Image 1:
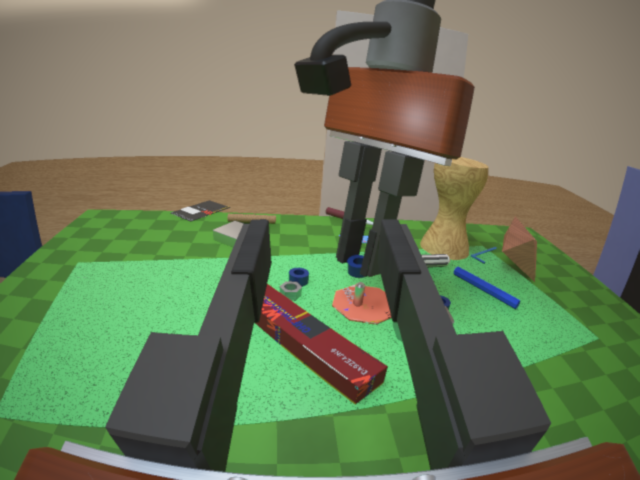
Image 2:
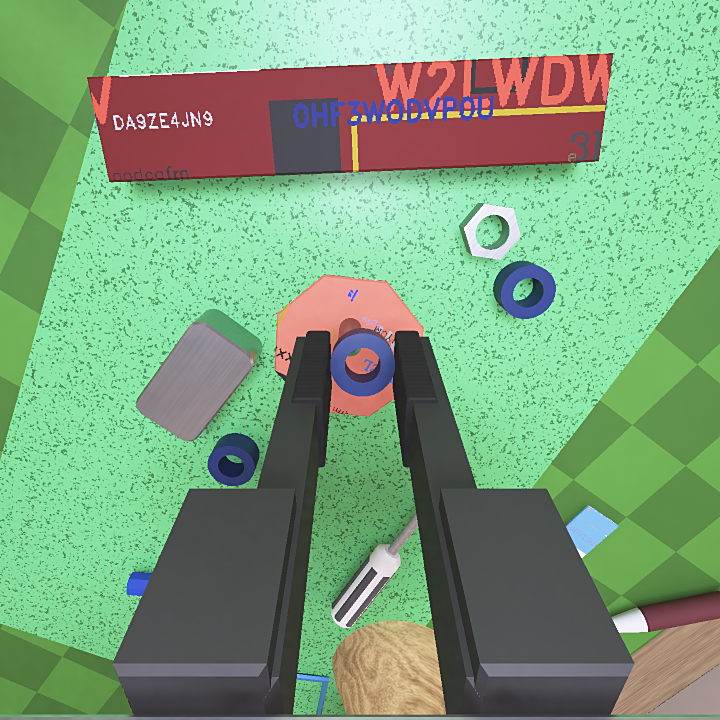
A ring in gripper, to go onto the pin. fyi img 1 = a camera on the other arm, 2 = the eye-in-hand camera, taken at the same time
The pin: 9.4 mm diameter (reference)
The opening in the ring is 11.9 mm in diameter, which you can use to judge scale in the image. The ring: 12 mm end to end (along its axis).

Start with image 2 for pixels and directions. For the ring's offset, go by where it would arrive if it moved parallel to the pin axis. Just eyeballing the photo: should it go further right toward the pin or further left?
It should go further left.
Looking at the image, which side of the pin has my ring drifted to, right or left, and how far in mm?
Right, 5 mm
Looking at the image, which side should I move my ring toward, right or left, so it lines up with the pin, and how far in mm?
Left, 5 mm
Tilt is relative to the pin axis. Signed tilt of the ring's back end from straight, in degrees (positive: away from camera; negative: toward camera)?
-8°
